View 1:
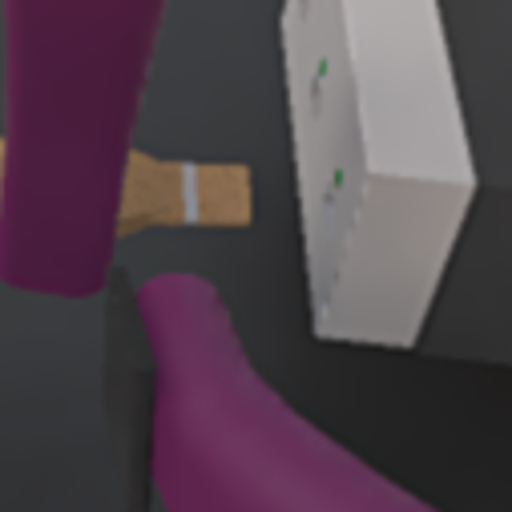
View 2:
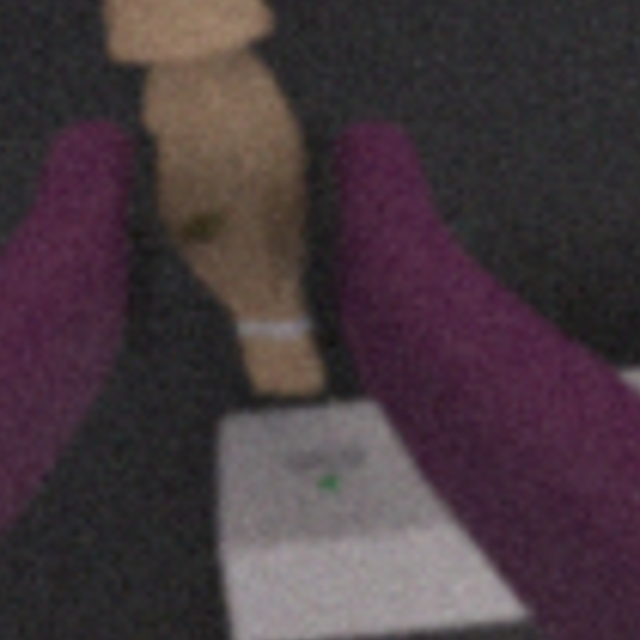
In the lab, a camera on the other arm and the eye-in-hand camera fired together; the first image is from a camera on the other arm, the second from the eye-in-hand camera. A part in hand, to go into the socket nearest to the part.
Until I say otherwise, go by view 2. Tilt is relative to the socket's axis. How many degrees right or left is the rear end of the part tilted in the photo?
8° left.

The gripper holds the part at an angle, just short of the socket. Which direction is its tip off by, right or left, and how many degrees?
Right, 8 degrees

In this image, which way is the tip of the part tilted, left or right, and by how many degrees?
Right, 8 degrees

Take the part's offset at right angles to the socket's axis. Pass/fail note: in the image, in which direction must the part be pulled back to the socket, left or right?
Right

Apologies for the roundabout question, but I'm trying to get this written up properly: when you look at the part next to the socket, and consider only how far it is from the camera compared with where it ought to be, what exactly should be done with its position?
Move it farther from the camera

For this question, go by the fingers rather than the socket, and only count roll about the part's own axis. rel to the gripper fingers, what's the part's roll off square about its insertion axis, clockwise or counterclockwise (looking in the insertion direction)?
clockwise

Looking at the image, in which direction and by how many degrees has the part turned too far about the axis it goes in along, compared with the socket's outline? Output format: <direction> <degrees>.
clockwise 30

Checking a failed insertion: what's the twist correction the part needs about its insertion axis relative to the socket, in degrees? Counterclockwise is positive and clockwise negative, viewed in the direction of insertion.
30°
